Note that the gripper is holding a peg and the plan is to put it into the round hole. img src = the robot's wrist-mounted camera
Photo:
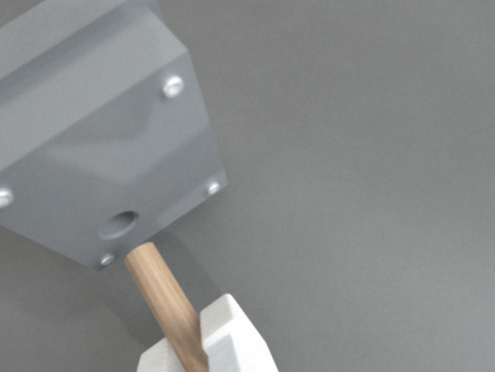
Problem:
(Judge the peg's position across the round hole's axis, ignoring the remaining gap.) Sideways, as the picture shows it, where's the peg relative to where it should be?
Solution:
Too far right
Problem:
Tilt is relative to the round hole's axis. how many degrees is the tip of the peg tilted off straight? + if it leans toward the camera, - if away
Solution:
+4°
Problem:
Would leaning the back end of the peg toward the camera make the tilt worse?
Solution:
No
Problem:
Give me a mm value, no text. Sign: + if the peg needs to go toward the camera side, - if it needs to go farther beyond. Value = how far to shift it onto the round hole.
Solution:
4.6
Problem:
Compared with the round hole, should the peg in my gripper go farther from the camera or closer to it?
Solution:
It should go closer to the camera.
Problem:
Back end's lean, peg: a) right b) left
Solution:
a
